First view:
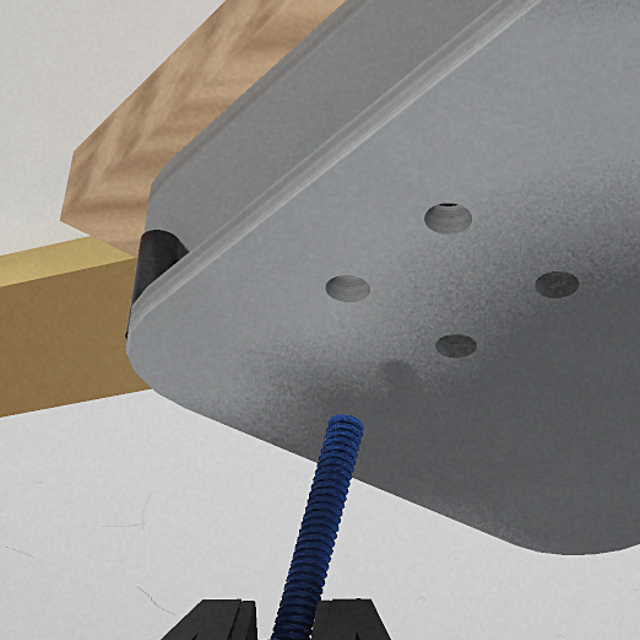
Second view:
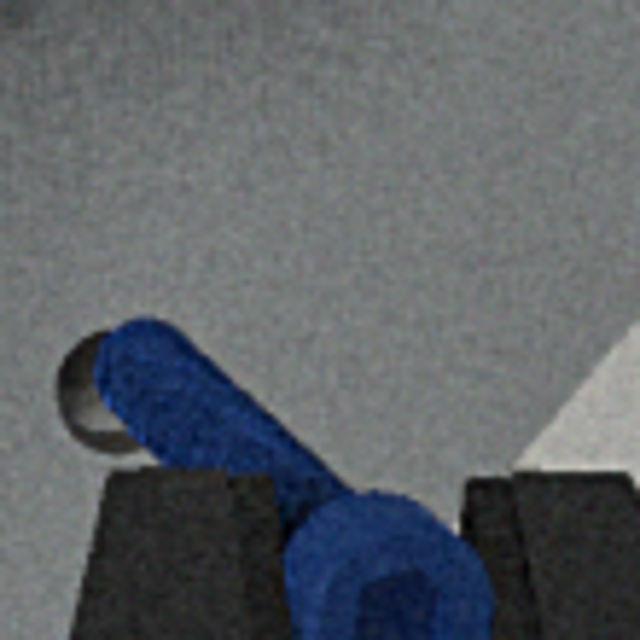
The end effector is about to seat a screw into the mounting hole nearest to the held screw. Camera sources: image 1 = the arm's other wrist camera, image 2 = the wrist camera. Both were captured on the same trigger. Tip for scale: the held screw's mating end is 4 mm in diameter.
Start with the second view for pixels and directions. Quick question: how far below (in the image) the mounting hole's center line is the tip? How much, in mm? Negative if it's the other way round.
-4.3
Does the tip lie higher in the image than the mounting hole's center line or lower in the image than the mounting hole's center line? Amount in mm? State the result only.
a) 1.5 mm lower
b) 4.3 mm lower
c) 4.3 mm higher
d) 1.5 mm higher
c
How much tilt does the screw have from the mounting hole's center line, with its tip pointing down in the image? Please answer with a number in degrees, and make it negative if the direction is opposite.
-1
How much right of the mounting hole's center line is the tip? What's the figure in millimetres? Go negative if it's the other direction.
-0.2
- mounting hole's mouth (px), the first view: (347, 288)
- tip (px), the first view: (346, 423)
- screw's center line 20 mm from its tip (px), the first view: (303, 589)
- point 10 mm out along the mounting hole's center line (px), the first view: (344, 363)
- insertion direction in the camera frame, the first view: [-0.03, -0.85, 0.52]
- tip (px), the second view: (142, 368)
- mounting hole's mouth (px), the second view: (115, 392)
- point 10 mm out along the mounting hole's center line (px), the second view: (137, 456)
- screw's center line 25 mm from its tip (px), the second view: (353, 575)
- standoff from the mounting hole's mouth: 14.9 mm
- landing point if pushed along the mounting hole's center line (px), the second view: (108, 281)
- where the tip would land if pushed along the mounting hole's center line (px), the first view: (352, 311)
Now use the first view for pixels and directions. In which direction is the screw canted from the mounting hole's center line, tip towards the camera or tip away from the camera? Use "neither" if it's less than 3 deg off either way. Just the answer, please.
neither
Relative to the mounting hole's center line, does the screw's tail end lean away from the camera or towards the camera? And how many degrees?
0 deg
